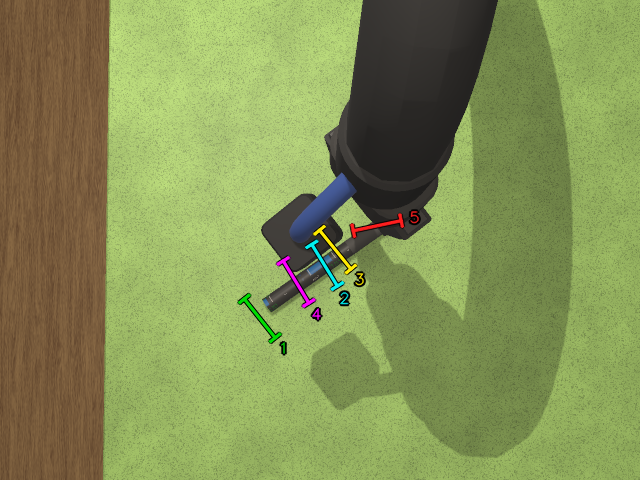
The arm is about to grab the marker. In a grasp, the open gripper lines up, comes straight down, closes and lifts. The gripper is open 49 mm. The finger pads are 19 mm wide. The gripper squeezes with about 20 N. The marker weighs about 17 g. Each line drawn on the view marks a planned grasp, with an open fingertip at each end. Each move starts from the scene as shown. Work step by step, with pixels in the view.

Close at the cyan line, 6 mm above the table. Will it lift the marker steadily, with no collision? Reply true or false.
Open fingertips: (311, 244) and (337, 286)
Way in: clear.
The fingers overlap it by 11 mm from their tips.
Width at the pads: 16 mm
Once gripped, the pads press on it head-on.
Weight: about 17 g
Center of mass: (324, 265), 0 mm horizontally from the middle of where it's gripped
The pads can hold that.
Answer: true

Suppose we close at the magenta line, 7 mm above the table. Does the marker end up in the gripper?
Open fingertips: (283, 260) and (308, 302)
Way in: clear.
The fingers overlap it by 9 mm from their tips.
Width at the pads: 15 mm
Once gripped, the pads press on it head-on.
Weight: about 17 g
Center of mass: (324, 265), 33 mm horizontally from the middle of where it's gripped
The pads can hold that.
Answer: Yes
